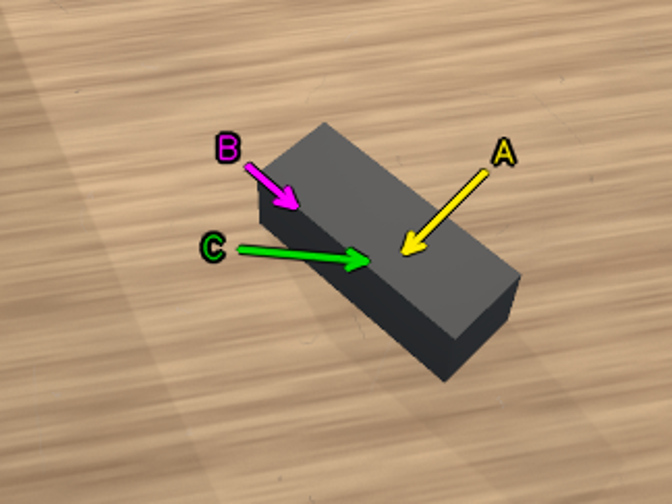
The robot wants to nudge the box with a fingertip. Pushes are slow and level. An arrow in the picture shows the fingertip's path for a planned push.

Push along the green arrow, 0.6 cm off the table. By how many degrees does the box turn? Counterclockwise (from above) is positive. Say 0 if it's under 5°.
-15
